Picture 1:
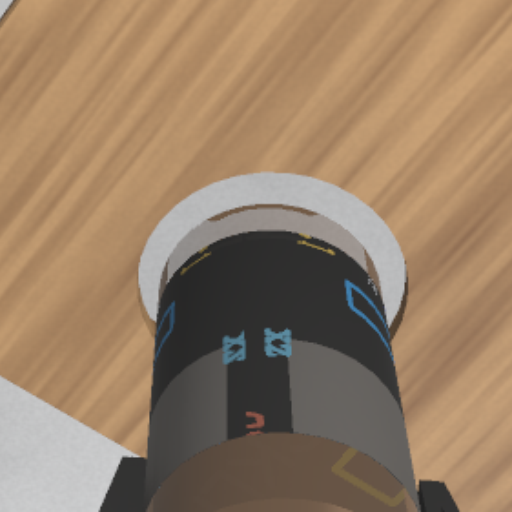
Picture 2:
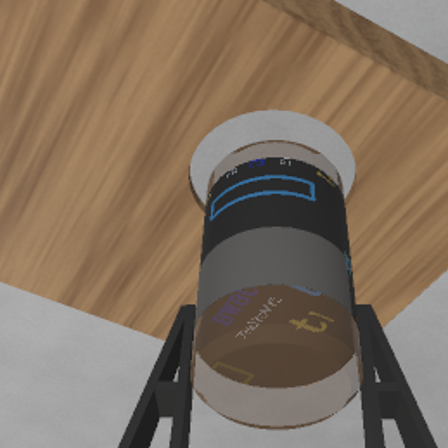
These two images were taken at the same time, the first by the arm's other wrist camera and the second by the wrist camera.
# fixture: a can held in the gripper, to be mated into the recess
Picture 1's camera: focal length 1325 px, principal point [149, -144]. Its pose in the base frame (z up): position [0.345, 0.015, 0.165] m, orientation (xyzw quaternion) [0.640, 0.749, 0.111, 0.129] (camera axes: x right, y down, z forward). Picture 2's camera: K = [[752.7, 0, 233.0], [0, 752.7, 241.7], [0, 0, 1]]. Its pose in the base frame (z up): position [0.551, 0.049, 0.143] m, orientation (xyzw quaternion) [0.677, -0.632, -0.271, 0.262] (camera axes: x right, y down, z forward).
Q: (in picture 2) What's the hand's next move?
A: It's lined up and straight, so guide it straight in.
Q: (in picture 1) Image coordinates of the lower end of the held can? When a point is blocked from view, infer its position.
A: [268, 288]
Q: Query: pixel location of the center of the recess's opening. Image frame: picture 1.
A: [271, 289]
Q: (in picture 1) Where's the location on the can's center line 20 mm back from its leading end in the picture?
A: [274, 401]
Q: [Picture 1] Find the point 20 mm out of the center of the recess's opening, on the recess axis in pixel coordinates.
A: [278, 400]
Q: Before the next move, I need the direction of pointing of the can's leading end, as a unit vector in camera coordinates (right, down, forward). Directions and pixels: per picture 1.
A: [0.05, -0.33, 0.94]
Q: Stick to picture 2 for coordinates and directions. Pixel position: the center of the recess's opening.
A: [272, 180]
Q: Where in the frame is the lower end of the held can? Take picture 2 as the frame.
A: [274, 188]
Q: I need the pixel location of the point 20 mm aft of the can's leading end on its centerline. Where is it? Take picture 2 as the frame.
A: [275, 257]
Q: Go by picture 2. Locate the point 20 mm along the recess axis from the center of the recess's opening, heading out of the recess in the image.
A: [272, 247]
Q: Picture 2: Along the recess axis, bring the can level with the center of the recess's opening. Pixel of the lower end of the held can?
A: [274, 184]
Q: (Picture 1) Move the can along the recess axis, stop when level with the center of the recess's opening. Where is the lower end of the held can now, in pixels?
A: [268, 281]
